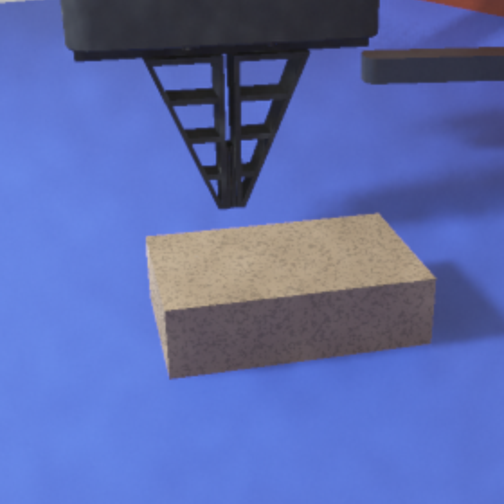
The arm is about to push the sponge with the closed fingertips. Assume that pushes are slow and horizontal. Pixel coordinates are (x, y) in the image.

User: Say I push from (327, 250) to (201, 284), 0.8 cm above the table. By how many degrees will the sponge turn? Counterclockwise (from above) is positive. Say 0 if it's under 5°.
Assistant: 8

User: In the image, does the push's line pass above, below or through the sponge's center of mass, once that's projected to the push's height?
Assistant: Above it

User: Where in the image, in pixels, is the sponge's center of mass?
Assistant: (284, 288)

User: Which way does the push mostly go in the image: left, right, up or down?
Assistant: left
